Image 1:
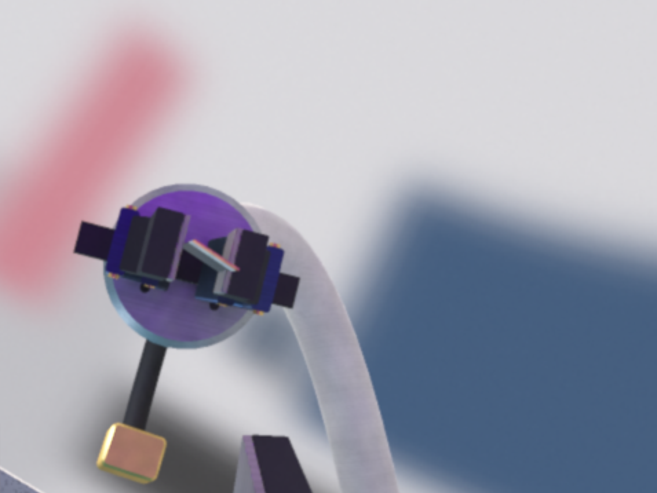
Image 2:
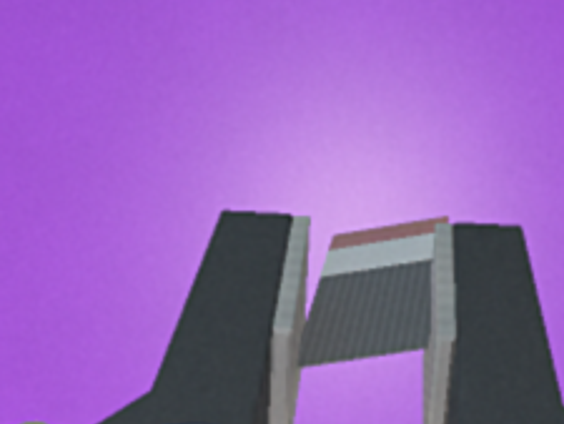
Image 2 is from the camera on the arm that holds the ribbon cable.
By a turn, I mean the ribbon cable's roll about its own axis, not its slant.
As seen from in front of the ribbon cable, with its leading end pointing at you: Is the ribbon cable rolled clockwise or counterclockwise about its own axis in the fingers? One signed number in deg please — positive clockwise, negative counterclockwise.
18
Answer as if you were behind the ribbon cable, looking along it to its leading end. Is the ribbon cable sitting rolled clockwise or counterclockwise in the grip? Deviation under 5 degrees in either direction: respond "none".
counterclockwise
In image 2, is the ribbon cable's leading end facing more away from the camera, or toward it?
away
